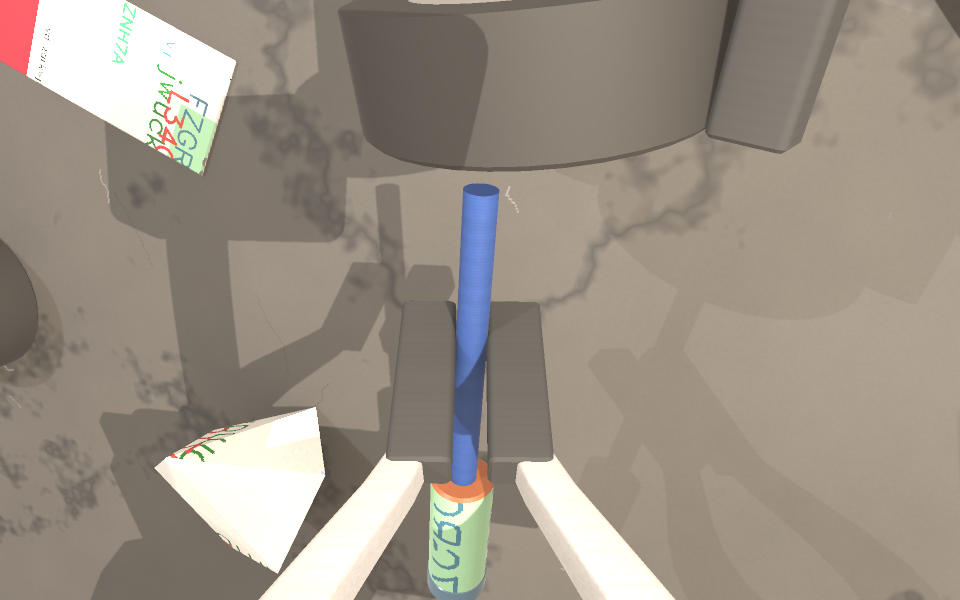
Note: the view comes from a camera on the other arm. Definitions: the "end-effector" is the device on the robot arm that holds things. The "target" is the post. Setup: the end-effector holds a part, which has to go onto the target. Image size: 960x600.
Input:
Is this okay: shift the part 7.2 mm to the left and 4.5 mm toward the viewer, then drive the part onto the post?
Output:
No. Swing the part's back end 9° to the right, pivoting on its leading end. Then make that move, and slide it straight on.
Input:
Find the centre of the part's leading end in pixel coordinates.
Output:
(539, 110)
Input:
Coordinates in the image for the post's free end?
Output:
(481, 189)
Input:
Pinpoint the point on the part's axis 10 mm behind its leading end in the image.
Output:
(535, 33)
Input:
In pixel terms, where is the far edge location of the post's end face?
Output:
(482, 183)
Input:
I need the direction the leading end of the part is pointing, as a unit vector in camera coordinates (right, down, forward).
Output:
[0.10, 0.85, 0.52]
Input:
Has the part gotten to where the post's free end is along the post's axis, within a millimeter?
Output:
no
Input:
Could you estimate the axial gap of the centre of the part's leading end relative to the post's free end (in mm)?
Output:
10.6
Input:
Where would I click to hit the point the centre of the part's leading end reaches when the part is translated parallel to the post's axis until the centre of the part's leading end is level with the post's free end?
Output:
(531, 183)
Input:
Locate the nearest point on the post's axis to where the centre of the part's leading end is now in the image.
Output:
(486, 114)
